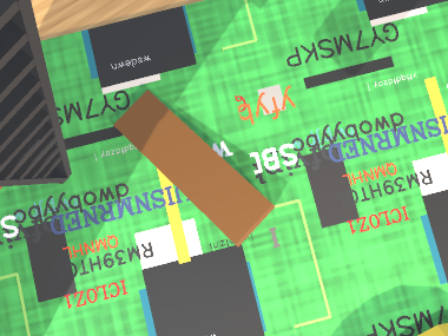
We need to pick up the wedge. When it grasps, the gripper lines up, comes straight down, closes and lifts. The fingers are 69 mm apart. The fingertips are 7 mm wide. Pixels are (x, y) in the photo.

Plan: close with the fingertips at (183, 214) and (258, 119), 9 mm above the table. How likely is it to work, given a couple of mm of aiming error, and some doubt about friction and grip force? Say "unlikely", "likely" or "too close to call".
likely
